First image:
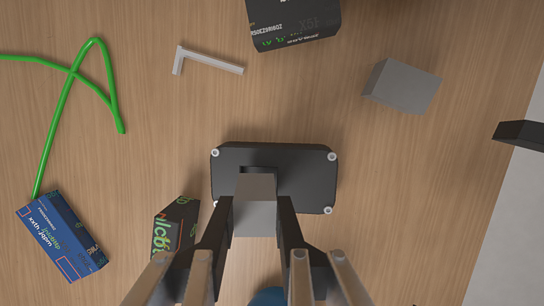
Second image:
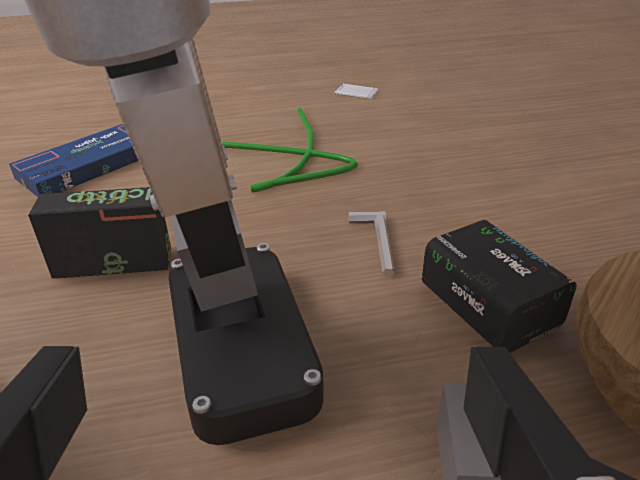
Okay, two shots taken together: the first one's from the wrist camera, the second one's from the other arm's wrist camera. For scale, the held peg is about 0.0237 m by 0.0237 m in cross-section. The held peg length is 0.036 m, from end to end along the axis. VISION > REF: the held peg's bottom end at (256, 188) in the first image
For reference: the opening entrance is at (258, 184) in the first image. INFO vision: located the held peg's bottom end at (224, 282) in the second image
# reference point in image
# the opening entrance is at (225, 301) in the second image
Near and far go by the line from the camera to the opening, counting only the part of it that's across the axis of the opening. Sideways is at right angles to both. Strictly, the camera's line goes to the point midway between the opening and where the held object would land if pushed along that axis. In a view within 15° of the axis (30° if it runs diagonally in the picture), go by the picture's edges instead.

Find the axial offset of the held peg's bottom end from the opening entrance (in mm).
10.7 mm

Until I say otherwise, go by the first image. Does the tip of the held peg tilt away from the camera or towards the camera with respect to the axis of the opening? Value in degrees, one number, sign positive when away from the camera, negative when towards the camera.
-4

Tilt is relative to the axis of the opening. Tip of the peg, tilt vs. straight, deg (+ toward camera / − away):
4°

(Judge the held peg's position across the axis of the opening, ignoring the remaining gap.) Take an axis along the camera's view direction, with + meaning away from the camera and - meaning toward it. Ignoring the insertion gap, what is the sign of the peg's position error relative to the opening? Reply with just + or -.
-

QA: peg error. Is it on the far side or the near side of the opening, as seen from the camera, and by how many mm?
Near side, 0.9 mm

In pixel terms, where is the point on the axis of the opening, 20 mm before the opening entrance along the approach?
(254, 195)

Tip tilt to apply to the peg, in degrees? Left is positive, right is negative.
-10°

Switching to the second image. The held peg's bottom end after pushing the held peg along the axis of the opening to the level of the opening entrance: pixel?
(227, 301)

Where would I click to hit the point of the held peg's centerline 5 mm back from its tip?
(222, 274)

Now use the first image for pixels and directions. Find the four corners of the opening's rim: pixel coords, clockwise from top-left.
(240, 166), (276, 168), (276, 202), (241, 200)

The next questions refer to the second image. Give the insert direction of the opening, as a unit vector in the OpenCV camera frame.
[0.01, 0.81, 0.59]

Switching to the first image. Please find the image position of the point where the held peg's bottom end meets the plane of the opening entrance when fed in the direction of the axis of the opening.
(258, 183)

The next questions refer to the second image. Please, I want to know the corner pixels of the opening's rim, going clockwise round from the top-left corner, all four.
(190, 288), (249, 276), (262, 315), (197, 329)

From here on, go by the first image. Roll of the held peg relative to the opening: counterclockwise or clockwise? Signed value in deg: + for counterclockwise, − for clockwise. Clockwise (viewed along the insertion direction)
-1

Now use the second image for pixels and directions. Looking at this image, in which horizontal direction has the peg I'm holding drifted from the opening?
To the right.
